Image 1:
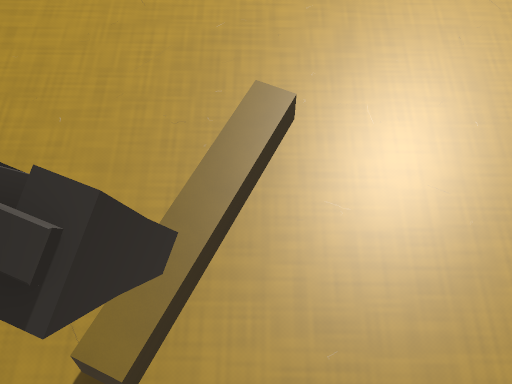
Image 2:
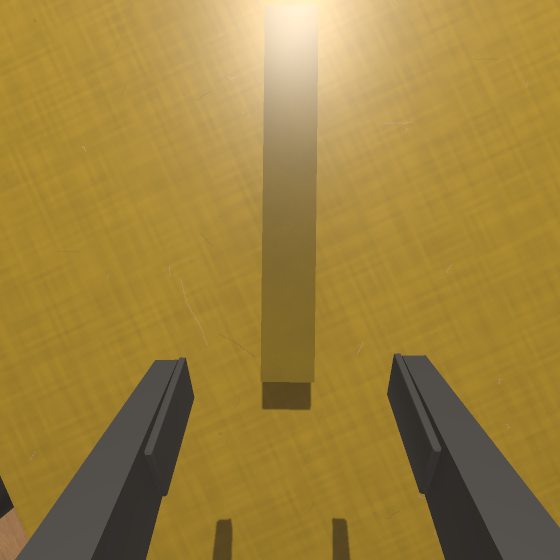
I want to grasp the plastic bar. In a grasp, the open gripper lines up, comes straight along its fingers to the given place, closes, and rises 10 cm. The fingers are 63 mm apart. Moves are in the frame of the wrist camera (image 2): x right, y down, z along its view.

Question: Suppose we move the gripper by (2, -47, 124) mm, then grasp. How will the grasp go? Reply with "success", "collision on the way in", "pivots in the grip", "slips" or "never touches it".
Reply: success
